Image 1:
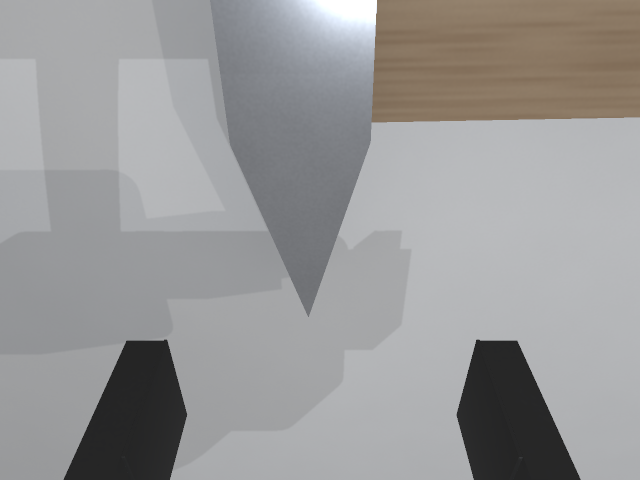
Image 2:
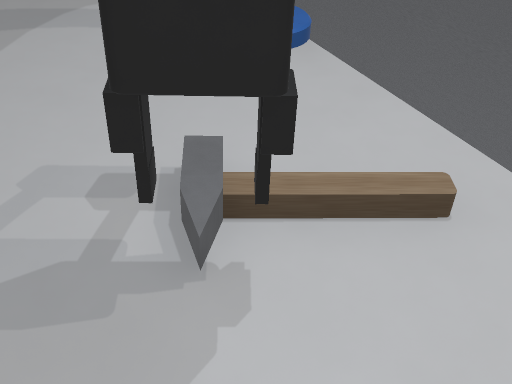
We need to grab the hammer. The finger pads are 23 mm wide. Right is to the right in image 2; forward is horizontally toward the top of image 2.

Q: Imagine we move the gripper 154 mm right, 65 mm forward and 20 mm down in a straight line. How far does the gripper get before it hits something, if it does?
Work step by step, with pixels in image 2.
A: Path of the gripper's tip: (204, 191) to (434, 162)
Height above the table: 56 mm to 36 mm
Nothing is in the way.
Answer: All the way
